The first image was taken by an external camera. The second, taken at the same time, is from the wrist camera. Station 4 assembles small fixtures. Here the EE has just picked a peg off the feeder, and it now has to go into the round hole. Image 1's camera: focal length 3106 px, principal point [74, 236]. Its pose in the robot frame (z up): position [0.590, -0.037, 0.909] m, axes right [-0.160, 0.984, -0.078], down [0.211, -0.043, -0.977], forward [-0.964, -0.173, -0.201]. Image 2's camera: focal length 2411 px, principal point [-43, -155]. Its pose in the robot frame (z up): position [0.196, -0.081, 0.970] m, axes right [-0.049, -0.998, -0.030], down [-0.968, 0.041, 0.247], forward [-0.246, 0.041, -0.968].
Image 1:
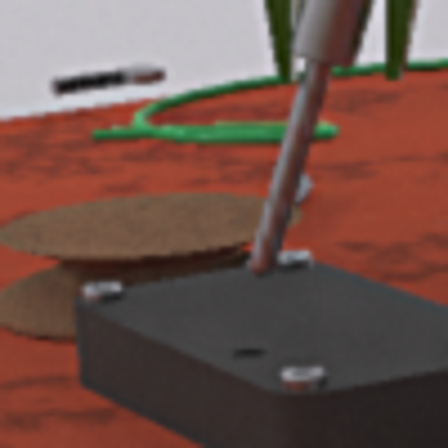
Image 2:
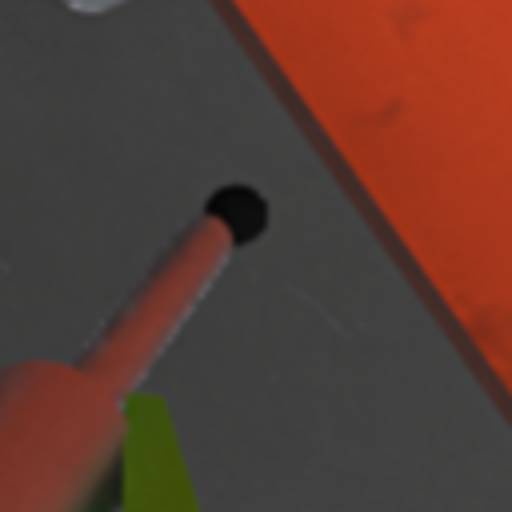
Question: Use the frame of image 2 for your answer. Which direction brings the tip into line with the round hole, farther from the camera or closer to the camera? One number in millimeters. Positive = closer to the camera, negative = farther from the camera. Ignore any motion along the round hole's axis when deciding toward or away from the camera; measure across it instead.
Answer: -5
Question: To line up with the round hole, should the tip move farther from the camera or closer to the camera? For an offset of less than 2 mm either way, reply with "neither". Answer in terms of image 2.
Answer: Farther
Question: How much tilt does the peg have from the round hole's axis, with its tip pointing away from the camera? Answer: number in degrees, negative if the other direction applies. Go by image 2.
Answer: 6
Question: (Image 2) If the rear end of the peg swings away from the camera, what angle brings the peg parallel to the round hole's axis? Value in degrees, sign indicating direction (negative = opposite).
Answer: 6
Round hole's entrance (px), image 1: [250, 352]
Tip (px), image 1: [259, 275]
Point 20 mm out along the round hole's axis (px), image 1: [241, 228]
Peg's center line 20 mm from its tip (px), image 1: [294, 154]
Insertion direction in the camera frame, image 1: [0.08, 0.98, 0.20]
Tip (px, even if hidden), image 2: [210, 234]
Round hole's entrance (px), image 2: [235, 215]
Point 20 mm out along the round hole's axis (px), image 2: [258, 327]
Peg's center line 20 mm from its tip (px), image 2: [130, 340]
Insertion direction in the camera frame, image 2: [0.03, -0.25, 0.97]
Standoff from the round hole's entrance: 13 mm
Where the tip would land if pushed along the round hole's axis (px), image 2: [198, 166]
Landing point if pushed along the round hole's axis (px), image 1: [265, 359]
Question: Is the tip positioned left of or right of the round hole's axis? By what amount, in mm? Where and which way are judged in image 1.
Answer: 2 mm right
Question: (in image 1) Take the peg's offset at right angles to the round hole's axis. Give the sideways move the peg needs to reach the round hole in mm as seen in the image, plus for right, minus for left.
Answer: -2 mm
